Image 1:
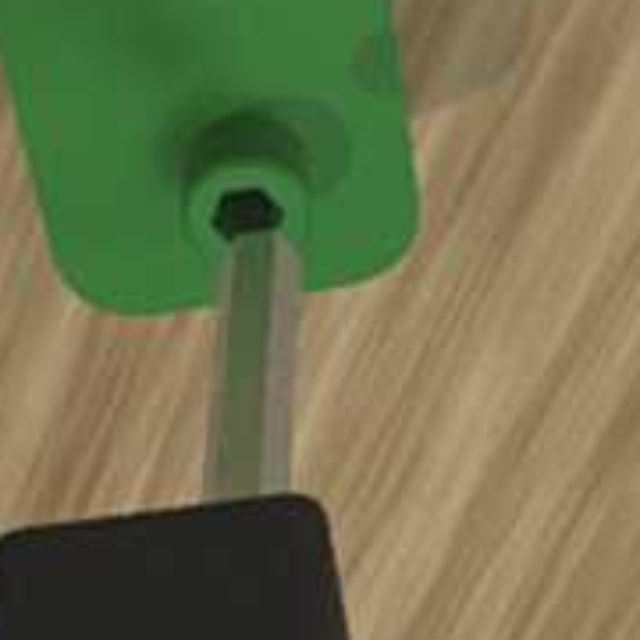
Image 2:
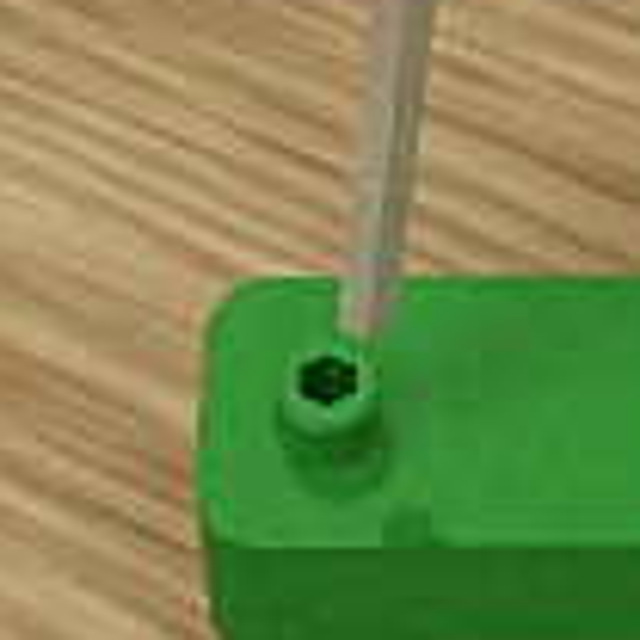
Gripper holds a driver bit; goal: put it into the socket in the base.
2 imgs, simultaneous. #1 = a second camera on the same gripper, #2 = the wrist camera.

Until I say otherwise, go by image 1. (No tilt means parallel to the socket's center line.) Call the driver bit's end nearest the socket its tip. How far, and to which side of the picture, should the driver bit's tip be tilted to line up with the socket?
3° to the left

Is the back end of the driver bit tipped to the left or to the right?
left

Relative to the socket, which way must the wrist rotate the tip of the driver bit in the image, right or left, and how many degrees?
Left, 3 degrees

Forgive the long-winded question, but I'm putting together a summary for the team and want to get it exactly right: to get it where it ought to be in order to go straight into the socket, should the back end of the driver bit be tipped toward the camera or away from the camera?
Away

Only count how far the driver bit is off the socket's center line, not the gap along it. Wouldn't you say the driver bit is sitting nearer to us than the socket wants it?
Yes

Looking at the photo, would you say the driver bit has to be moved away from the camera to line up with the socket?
Yes

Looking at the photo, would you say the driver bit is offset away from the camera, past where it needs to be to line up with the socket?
No

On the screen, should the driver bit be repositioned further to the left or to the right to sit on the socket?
It should be repositioned further to the left.

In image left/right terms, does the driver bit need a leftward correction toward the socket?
Yes

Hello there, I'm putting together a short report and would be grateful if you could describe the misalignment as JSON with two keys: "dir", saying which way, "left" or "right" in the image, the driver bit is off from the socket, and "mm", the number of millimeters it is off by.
{"dir": "right", "mm": 0.8}
